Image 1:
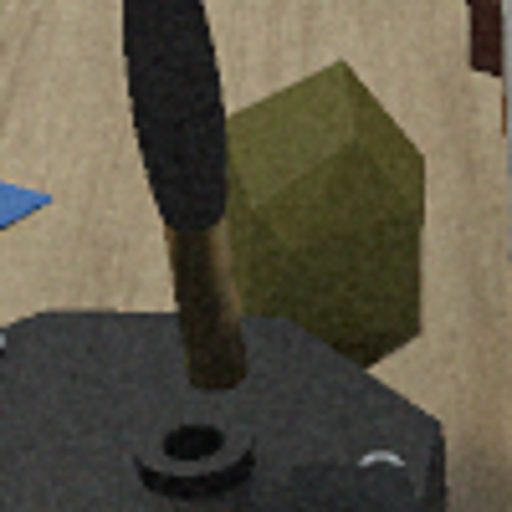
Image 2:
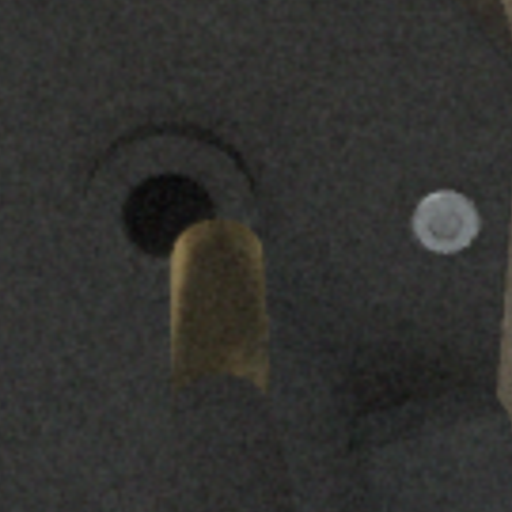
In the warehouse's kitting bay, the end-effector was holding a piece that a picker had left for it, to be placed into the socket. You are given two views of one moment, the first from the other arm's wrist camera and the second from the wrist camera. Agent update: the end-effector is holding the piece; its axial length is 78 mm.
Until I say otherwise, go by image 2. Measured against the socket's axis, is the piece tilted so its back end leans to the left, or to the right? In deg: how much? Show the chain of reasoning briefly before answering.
Leading end at [218, 256]
20 mm back along its center line: [221, 412]
If it were straight, that would be at [217, 366]
The difference has a component of 5.2 px to the right
At about 15.93 px/mm, that's 5.2 / 15.93 = 0.3 mm
Its back end leans asin(0.3 / 20) = 1° that way, so its leading end points to the left
Final answer: right, 1 degree
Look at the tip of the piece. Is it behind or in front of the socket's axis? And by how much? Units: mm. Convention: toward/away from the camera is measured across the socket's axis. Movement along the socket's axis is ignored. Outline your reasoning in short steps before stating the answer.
Image 2: leading end at [218, 256], socket at [170, 218]
Image 1: leading end at [217, 373], socket at [193, 441]
Let g be the gap along the axis, d the offset away from image 2's camera, and s the offset to the right in image 2
s ≈ 3.4 mm
In image 2 it looks 2.4 mm out along the axis: 0.33 g + 0.94 d - 0.02 s = 2.4
In image 1 it looks 6.6 mm out along the axis: 0.84 g - 0.52 d - 0.16 s = 6.6
Solving: g = 8.3 mm, d = -0.3 mm
Final answer: in front, 0.3 mm
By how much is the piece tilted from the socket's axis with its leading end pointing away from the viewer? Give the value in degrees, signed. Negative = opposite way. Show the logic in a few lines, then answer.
Leading end at [218, 256]
20 mm back along its center line: [221, 412]
If it were straight, that would be at [217, 366]
The difference has a component of 47.4 px away from the viewer
At about 14.74 px/mm, that's 47.4 / 14.74 = 3.2 mm
Its back end leans asin(3.2 / 20) = 9° that way, so its leading end points toward the viewer
Final answer: -9
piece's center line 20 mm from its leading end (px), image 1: [193, 215]
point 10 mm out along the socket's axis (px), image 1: [183, 359]
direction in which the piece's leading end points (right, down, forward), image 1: [0.15, 0.80, 0.59]
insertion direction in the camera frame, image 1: [0.12, 0.88, 0.45]
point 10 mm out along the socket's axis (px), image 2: [167, 267]
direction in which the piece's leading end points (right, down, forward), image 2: [-0.01, -0.49, 0.87]
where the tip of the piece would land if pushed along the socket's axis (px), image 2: [218, 216]
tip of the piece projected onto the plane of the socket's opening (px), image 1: [225, 441]
